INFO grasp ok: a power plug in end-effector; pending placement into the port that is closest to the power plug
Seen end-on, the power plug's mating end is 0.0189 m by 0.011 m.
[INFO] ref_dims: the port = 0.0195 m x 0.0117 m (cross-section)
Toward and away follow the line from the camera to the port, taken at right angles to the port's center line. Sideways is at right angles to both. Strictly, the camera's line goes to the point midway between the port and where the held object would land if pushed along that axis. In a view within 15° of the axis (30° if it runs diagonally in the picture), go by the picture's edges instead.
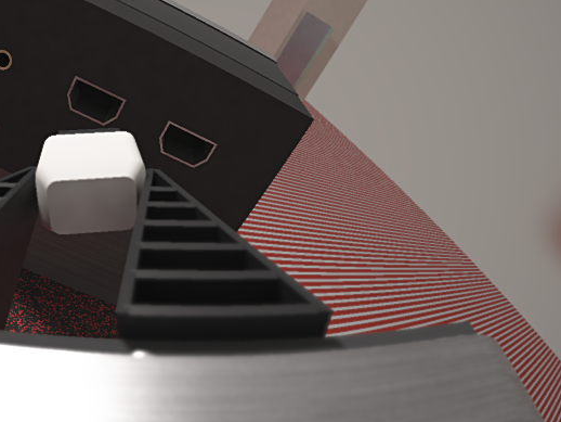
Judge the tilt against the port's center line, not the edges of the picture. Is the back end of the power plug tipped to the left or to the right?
right
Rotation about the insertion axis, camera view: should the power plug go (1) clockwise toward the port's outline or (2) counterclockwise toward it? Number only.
1
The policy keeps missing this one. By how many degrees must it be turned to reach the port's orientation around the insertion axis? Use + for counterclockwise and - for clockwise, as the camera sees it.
-26°
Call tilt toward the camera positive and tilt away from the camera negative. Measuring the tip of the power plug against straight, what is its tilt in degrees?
-12°
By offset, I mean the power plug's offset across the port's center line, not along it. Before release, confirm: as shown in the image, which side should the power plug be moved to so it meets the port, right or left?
Left
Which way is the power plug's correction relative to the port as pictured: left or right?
Left
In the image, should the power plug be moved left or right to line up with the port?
Left
